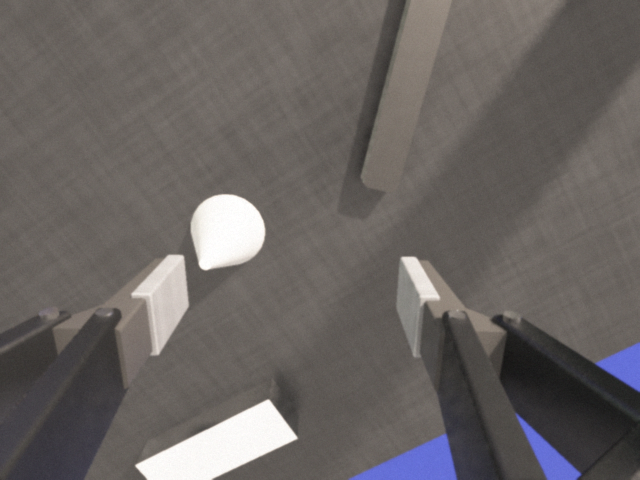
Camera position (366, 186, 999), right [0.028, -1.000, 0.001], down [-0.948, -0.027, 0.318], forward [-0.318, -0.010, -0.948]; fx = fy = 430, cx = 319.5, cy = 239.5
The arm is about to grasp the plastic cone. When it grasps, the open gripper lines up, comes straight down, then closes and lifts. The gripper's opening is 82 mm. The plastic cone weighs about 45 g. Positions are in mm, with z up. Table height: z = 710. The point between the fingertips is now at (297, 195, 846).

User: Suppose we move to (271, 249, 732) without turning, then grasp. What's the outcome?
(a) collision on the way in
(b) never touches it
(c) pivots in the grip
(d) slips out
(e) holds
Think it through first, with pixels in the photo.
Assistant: Open fingertips: (157, 245) and (282, 246)
Their height above the table: 22 mm
Way in: clear.
The fingers overlap it by 40 mm from their tips.
Width at the pads: 34 mm
Once gripped, the pads press on it about 20° from head-on.
Weight: about 45 g
Center of mass: (222, 238), 3 mm horizontally from the middle of where it's gripped
The pads can hold that.
Answer: e
